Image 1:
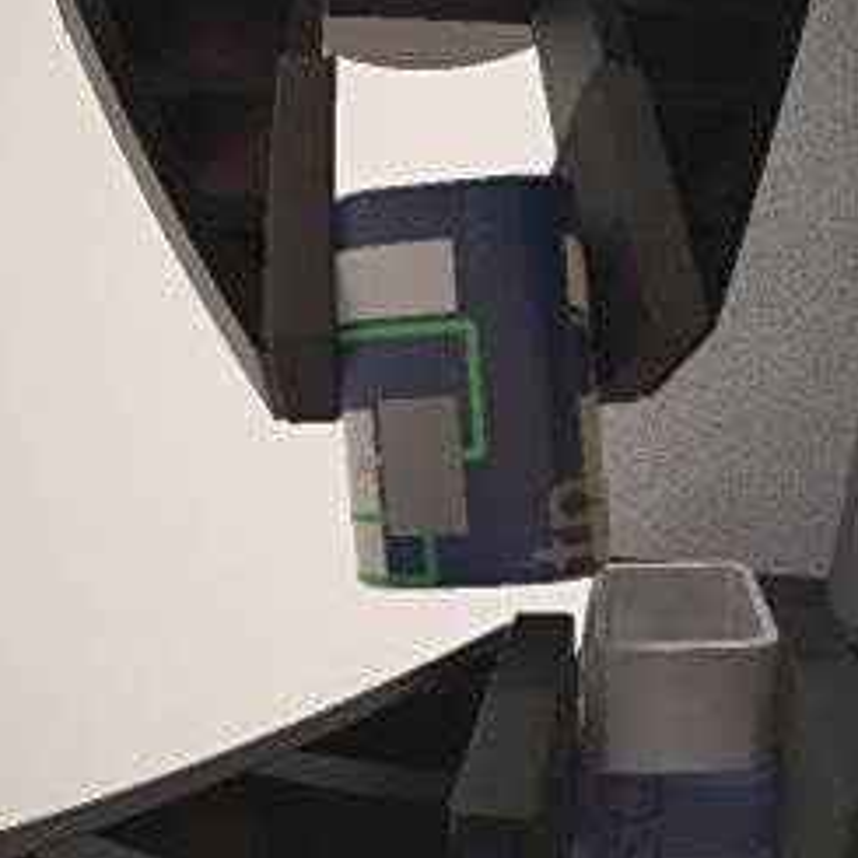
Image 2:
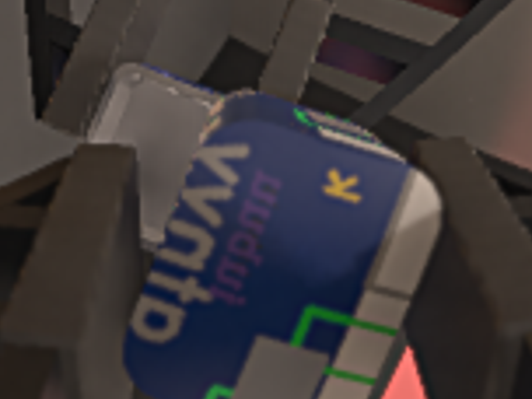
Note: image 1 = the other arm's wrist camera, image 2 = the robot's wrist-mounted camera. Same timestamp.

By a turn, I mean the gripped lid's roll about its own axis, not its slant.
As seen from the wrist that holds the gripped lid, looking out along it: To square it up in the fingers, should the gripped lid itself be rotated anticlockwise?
Yes
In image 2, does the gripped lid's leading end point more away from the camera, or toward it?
Away
